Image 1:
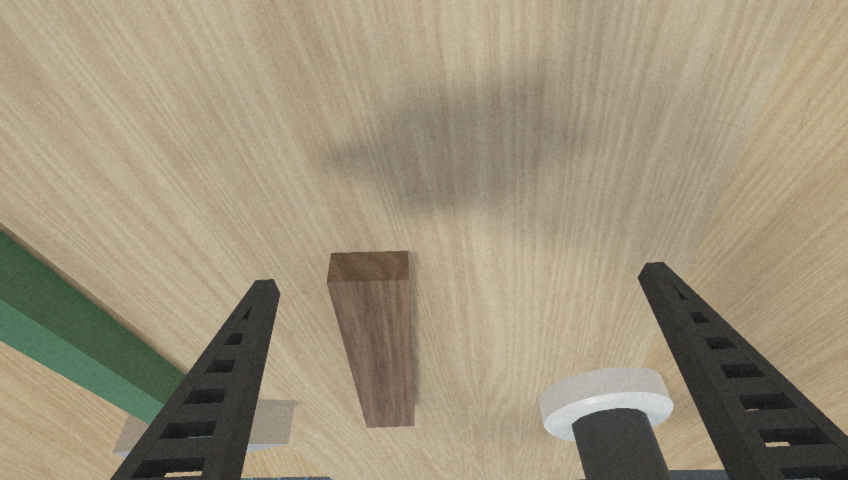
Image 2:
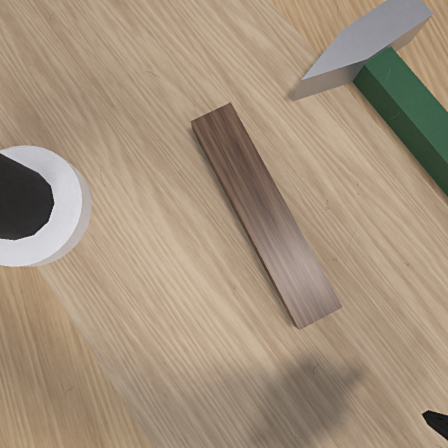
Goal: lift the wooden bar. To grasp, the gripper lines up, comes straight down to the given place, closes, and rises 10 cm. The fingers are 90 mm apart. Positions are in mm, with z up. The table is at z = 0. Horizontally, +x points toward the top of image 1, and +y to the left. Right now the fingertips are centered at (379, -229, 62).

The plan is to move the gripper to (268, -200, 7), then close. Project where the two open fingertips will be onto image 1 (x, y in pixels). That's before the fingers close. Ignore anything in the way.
(295, 331) and (467, 323)

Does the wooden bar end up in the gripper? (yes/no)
yes
